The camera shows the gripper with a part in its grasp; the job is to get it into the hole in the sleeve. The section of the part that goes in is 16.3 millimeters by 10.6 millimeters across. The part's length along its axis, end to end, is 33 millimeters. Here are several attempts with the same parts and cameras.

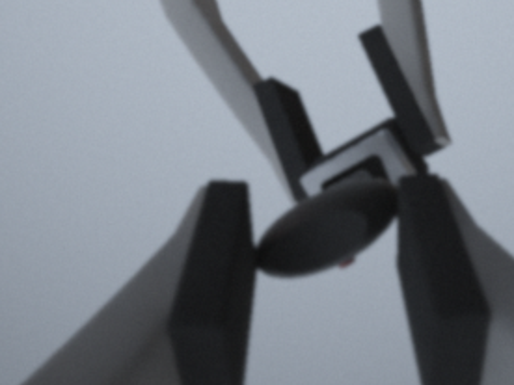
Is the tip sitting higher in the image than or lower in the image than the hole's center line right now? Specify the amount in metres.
higher, 0.0003 m
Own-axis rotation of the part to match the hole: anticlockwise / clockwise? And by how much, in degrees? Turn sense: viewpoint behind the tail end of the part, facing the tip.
0°
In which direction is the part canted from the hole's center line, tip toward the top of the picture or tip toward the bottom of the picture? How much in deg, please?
0°
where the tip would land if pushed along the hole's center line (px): [359, 186]

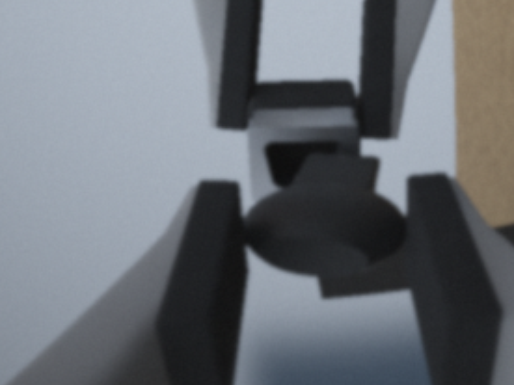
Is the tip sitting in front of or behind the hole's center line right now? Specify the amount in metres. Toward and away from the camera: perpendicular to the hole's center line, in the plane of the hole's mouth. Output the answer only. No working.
behind, 0.0007 m
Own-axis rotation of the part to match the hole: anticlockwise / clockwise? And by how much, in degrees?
clockwise, 1°
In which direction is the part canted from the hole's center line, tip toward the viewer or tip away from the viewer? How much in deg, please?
toward, 4°
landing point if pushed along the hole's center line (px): [343, 166]

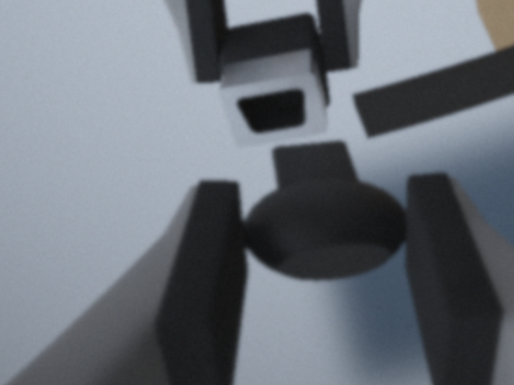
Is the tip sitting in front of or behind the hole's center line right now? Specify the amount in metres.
in front, 0.0036 m
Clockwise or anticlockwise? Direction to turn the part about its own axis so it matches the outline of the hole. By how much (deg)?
anticlockwise, 10°
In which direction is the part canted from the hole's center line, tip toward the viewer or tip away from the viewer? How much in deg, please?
away, 2°
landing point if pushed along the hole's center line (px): [306, 100]
